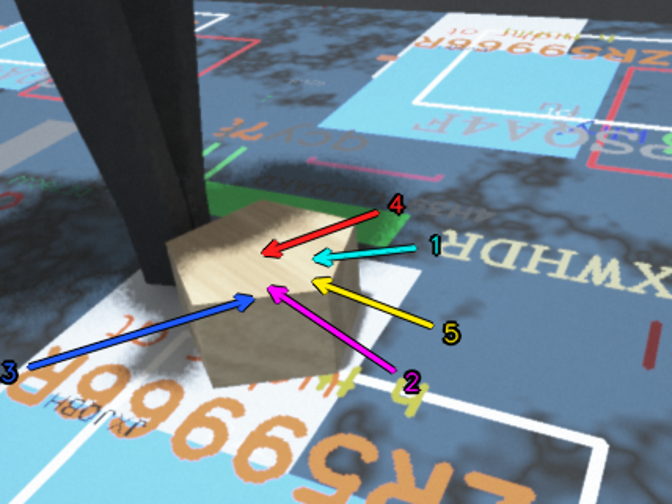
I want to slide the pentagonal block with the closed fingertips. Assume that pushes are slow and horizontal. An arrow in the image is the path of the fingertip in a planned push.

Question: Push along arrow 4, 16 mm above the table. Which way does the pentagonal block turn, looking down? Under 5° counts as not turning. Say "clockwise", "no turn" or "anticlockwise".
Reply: anticlockwise
